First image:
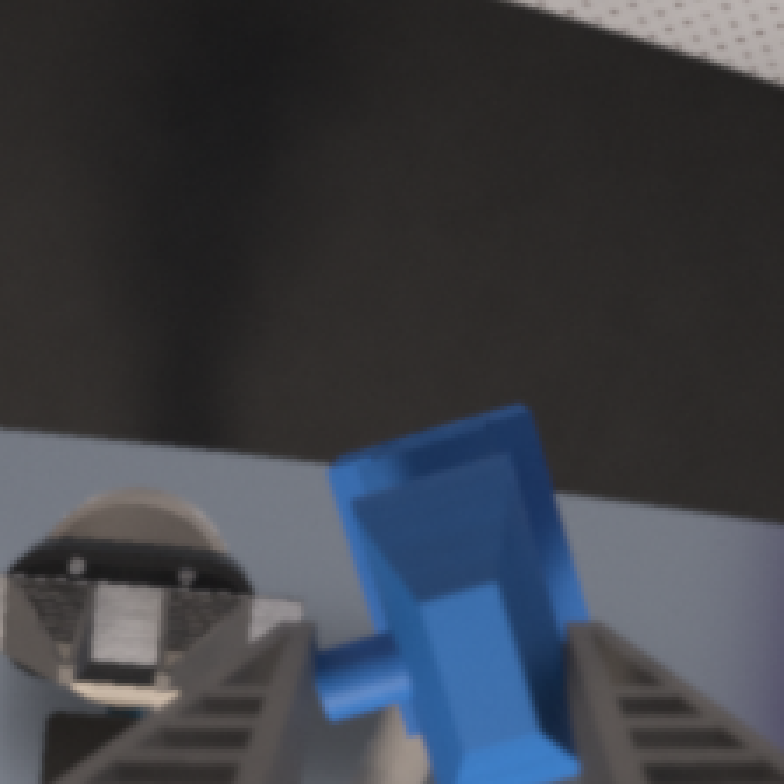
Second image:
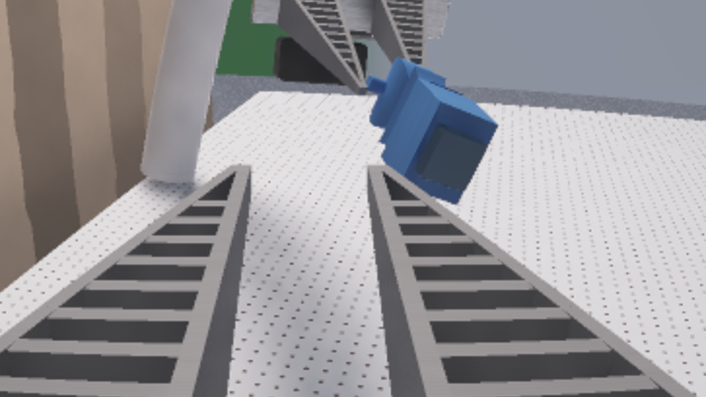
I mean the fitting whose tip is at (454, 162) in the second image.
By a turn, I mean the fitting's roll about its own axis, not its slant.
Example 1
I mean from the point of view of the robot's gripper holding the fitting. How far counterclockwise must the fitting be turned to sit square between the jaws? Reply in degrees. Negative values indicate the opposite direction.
-16
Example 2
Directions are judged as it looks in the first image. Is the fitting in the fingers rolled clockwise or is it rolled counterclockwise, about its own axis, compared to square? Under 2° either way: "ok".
Counterclockwise
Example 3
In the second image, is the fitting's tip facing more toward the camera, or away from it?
Toward
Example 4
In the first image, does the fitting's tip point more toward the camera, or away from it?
Away
